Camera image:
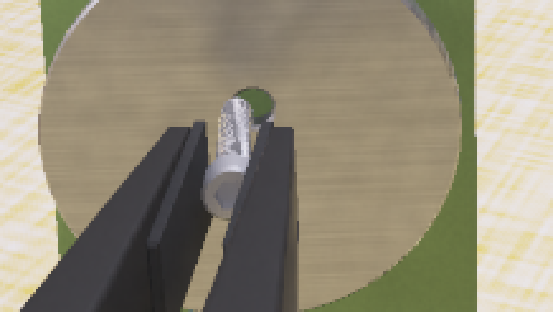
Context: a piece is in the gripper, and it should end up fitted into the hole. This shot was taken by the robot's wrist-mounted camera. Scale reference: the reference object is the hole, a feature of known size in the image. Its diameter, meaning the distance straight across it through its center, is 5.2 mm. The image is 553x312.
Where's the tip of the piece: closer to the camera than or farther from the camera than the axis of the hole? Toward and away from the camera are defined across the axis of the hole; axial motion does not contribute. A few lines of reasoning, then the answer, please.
Tip at (236, 112), hole at (252, 109)
Gap along the axis ≈ 5.2 mm
Pushed straight in, it lands at (241, 91)
Its miss has a component of 15.0 px closer to the camera
Scale that way ≈ 7.16 px/mm
Offset = 15.0 / 7.16 = 2.1 mm
=> closer

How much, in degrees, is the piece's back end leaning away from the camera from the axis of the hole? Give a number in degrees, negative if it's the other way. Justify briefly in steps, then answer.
If it were straight, the piece would be seen about 30° from end-on
It's seen about 22° from end-on
Its back end leans 30 - 22 = 8° closer to the camera, so its tip points farther from the camera
=> -8

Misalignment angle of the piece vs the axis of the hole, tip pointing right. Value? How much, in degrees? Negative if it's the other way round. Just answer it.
-4
